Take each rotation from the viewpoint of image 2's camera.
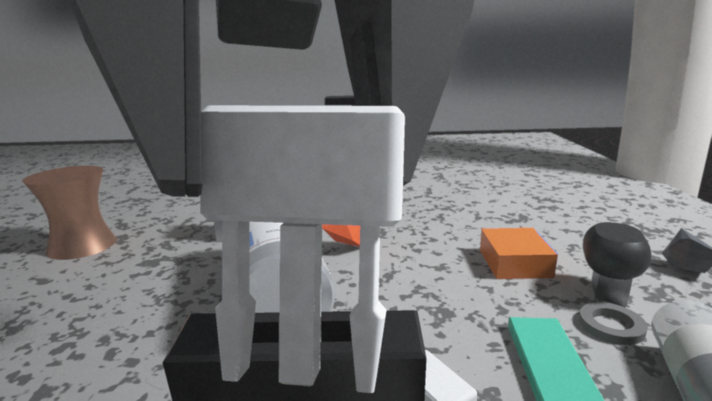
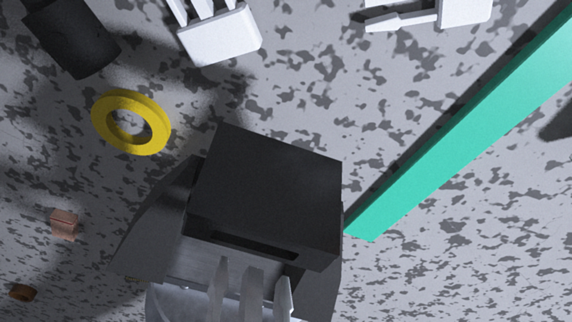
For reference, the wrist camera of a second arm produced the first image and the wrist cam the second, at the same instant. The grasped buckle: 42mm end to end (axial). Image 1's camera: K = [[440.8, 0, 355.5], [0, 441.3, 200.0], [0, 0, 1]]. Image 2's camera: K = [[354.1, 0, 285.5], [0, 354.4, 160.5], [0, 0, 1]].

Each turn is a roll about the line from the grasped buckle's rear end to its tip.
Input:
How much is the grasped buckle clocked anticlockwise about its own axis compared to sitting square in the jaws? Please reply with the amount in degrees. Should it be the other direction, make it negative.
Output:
-28.4
